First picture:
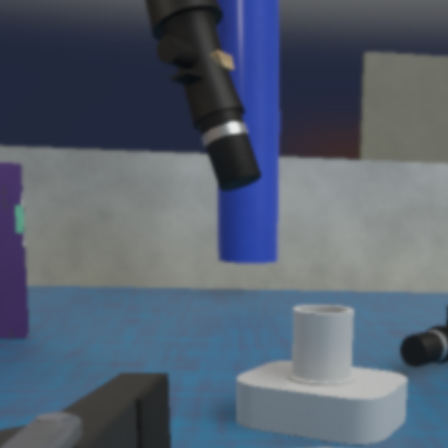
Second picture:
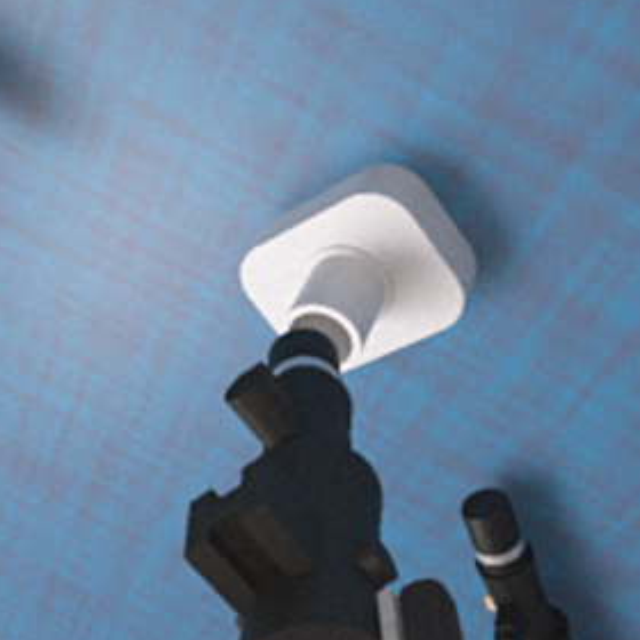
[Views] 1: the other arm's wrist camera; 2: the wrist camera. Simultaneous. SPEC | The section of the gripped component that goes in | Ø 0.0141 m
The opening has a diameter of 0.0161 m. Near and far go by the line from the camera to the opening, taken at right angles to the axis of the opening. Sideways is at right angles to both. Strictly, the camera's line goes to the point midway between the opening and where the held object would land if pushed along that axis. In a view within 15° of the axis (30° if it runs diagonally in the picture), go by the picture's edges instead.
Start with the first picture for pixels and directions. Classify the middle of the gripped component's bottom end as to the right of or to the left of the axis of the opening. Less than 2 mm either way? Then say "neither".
left
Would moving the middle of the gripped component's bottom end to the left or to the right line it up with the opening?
right
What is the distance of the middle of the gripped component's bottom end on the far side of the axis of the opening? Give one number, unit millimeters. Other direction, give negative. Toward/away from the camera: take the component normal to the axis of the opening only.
-4.0
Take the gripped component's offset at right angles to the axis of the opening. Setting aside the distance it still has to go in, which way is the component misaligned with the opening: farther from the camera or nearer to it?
Nearer
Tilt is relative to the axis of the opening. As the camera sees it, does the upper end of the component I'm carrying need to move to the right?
Yes
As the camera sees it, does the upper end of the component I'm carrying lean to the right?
No
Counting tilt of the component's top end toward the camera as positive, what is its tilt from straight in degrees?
-12°
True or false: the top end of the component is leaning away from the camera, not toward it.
True
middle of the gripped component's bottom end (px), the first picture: [241, 183]
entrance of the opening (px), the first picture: [323, 309]
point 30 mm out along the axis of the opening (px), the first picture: [326, 216]
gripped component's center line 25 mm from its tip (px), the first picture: [215, 106]
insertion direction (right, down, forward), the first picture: [-0.03, 0.98, 0.21]
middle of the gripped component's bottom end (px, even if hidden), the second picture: [303, 359]
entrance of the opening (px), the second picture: [320, 340]
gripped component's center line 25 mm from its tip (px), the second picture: [306, 420]
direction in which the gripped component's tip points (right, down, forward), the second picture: [0.00, -0.47, 0.88]
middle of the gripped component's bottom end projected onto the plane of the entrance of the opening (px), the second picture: [359, 252]
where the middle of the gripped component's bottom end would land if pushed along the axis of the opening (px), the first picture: [239, 308]
